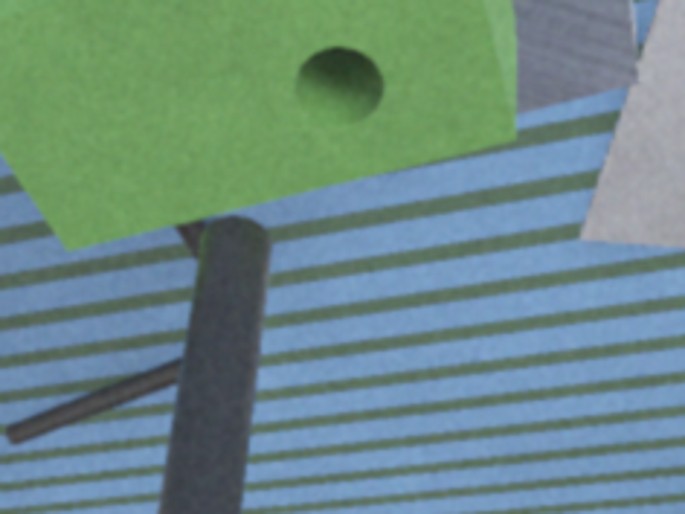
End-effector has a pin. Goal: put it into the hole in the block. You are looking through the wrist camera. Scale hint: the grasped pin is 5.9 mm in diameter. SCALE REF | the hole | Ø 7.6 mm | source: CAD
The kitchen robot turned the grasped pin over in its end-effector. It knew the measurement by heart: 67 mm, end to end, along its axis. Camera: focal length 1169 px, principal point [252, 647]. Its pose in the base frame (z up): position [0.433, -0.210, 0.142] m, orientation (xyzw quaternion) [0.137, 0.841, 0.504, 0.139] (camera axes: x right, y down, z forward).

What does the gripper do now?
Tilt the pin's rear end 3° farther from the camera, pivoting on its leading end. Move the pin 7 mm right and 3 mm closer to the camera. Then guide it straight in.
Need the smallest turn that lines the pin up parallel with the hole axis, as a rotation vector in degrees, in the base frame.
[-3, 1, 0]
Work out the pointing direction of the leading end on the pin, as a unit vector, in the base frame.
[0.02, 0.04, -1.00]
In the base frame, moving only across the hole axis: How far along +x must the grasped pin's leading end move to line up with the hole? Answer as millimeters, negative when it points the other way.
-8
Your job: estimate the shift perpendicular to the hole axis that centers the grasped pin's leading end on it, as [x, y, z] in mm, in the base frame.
[-7.7, -0.1, 0.0]
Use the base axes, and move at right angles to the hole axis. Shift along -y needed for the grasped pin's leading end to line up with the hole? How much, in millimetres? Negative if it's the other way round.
0
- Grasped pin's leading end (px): [236, 244]
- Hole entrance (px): [339, 87]
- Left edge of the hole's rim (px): [294, 82]
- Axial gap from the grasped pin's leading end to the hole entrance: 16 mm
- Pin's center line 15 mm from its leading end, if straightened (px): [216, 390]
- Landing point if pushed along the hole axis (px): [255, 112]
